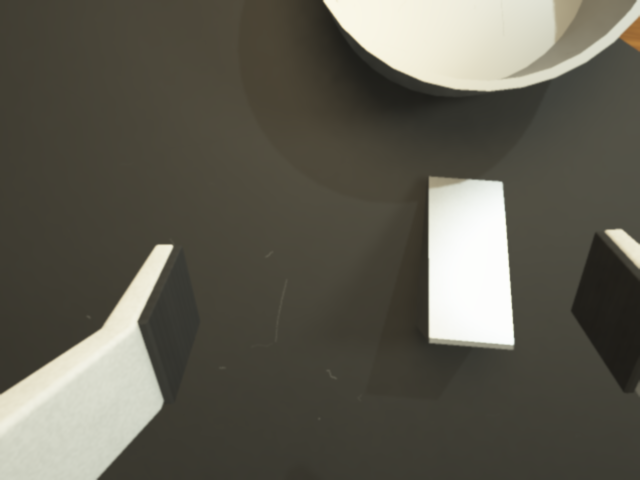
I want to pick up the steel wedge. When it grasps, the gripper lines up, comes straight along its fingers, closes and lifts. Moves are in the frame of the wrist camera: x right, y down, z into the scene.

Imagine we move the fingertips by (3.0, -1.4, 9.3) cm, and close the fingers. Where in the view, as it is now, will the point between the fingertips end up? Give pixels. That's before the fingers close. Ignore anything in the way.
(425, 228)

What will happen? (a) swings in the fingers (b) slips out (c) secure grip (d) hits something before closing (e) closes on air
c
